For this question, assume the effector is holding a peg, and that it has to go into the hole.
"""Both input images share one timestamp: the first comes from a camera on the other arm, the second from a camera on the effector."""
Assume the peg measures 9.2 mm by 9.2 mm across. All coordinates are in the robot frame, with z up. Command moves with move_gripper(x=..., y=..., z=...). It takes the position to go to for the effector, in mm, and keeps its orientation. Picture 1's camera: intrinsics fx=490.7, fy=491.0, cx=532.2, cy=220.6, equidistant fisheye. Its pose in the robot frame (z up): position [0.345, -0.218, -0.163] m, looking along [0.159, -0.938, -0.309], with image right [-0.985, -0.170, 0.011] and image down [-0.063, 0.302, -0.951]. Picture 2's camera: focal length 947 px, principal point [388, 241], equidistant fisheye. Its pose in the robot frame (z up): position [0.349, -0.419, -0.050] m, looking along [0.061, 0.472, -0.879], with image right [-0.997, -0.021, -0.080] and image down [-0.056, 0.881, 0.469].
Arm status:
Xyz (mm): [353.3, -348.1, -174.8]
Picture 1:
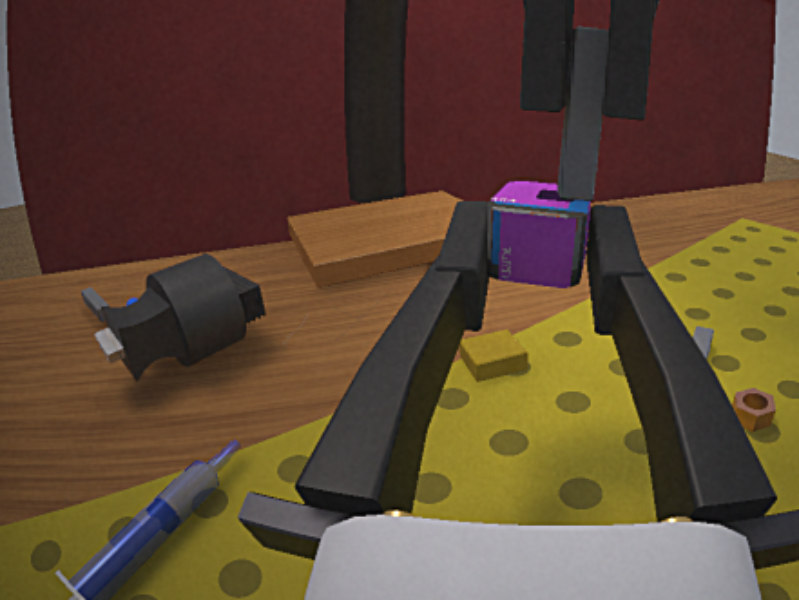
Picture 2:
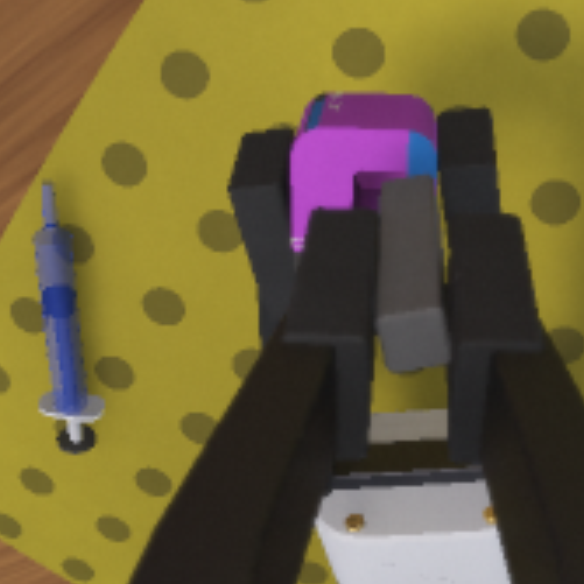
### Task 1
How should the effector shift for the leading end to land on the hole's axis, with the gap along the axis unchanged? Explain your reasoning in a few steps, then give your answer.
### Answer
Now at [353.3, -348.1, -174.8]
Move by [5.0, 0.0, 0.2]
x: 353.3 + 5.0 = 358.3
y: -348.1 + 0.0 = -348.1
z: -174.8 + 0.2 = -174.6
=> move_gripper(x=358.3, y=-348.1, z=-174.6)
